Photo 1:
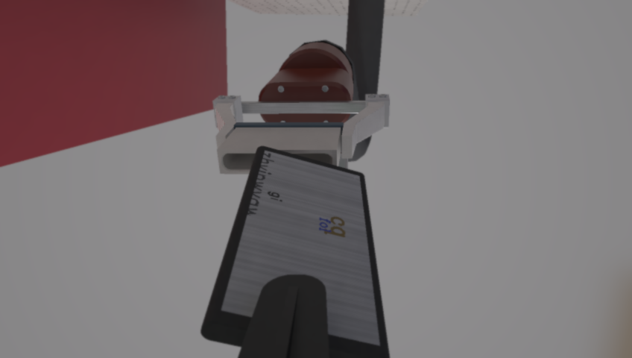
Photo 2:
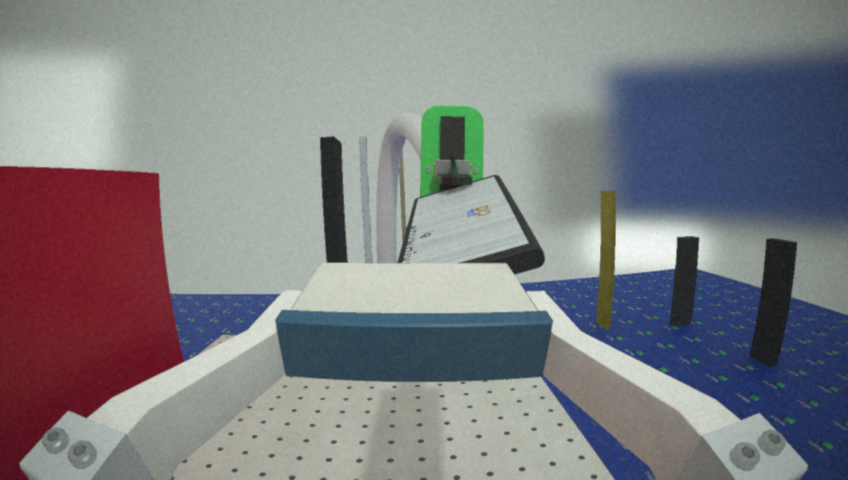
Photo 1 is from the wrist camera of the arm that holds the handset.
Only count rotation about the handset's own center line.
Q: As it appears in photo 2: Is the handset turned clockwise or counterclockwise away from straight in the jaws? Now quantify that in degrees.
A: counterclockwise, 19°
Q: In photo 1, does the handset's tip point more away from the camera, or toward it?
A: away
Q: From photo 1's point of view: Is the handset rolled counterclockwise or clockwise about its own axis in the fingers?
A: clockwise
